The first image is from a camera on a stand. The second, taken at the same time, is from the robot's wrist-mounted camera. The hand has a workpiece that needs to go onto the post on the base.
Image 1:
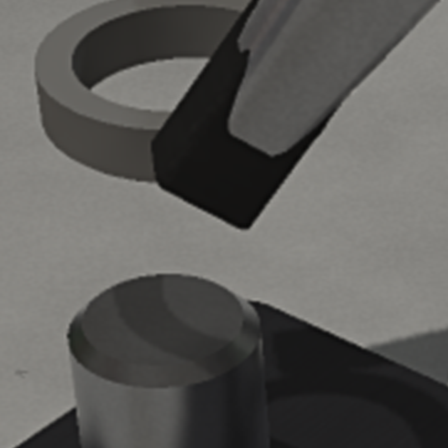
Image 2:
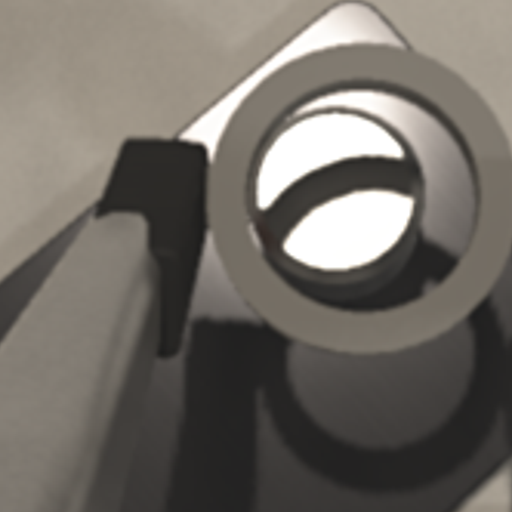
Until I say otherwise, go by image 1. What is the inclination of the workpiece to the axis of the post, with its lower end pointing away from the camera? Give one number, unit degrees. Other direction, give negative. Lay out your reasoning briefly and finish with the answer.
Lower end at [187, 110]
10 mm back along its center line: [180, 36]
If it were straight, that would be at [181, 36]
The difference has a component of 0.8 px further from the camera
At about 4.17 px/mm, that's 0.8 / 4.17 = 0.2 mm
Its upper end leans asin(0.2 / 10) = 1° that way, so its lower end points nearer to the camera
So: -1

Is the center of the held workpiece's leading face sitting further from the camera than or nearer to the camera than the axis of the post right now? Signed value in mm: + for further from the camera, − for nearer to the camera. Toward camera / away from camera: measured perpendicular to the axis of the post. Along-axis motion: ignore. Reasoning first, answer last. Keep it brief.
Lower end at [187, 110], post at [163, 318]
Gap along the axis ≈ 27.5 mm
Pushed straight on, it lands at [204, 299]
Its miss has a component of 16.2 px further from the camera
Scale that way ≈ 4.45 px/mm
Offset = 16.2 / 4.45 = 3.6 mm
So: 3.6
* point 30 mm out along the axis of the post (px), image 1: [141, 110]
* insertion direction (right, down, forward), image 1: [-0.05, 0.75, 0.66]
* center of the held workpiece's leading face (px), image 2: [361, 203]
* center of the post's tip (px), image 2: [335, 190]
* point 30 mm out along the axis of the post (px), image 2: [333, 150]
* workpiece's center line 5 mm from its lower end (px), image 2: [362, 196]
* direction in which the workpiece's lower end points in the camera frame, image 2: [-0.02, 0.25, 0.97]
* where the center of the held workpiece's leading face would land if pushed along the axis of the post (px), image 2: [360, 233]

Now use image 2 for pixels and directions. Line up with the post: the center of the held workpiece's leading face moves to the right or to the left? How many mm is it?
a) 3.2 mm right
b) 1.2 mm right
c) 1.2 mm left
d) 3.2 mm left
d

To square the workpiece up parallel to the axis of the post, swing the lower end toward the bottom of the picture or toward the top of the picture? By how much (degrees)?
0 degrees
